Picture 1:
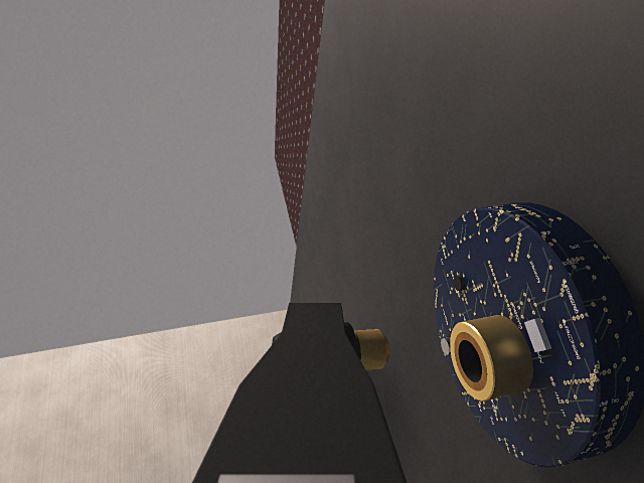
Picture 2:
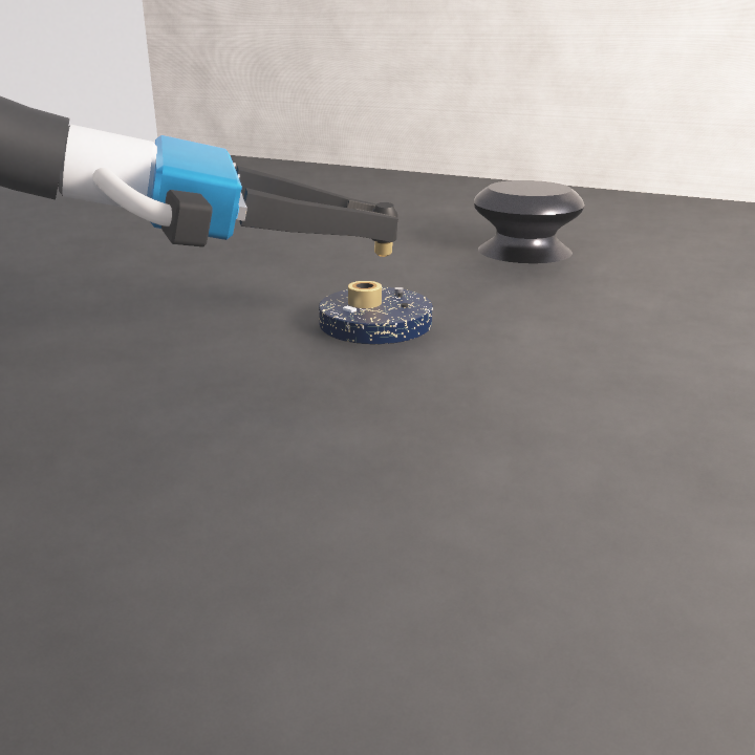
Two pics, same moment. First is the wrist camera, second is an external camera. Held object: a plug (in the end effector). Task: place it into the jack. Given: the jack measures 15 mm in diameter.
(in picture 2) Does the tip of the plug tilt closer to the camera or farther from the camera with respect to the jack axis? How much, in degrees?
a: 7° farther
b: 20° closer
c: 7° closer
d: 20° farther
a
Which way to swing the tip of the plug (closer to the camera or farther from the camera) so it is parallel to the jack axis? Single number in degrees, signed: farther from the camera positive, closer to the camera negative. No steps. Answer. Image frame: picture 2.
-7
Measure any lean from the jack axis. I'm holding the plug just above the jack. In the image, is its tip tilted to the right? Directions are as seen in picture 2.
No
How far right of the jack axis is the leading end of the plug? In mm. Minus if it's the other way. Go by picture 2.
+15.3
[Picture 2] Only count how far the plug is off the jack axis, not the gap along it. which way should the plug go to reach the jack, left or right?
left
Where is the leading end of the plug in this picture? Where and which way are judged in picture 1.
[384, 348]
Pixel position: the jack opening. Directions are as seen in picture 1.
[469, 361]
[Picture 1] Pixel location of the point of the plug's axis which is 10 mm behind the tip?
[359, 350]
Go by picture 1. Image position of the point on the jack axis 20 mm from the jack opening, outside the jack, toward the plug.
[418, 372]
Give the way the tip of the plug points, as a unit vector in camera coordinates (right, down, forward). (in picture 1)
[0.97, -0.01, 0.25]
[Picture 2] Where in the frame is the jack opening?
[364, 285]
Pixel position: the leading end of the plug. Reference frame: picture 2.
[383, 254]
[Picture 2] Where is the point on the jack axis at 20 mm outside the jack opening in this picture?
[364, 262]
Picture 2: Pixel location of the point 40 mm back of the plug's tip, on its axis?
[385, 206]
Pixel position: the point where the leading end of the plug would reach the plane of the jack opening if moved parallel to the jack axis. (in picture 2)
[383, 285]
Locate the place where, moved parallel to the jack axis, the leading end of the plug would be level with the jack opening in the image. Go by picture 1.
[447, 335]
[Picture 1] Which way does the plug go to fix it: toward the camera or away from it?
Toward the camera, 11.2 mm.
